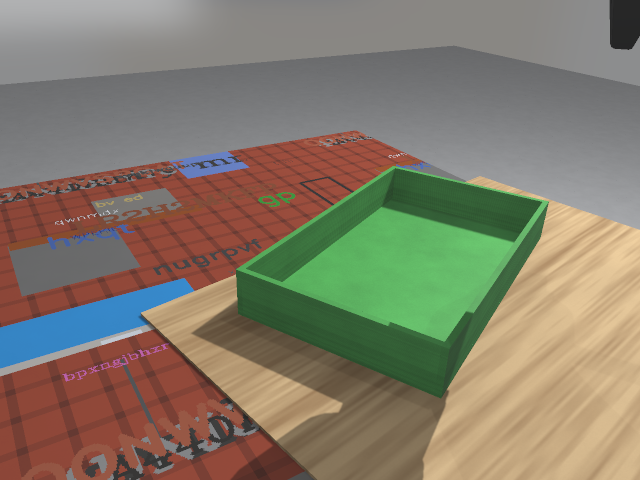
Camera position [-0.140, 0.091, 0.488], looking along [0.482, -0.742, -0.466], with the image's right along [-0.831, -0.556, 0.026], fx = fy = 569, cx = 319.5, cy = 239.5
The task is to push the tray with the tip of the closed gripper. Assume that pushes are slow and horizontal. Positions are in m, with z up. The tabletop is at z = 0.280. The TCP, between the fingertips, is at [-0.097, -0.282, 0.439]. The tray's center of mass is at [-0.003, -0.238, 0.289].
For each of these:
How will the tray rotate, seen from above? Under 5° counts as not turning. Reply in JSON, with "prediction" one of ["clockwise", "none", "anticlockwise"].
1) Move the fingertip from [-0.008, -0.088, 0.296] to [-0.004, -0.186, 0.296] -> {"prediction": "none"}
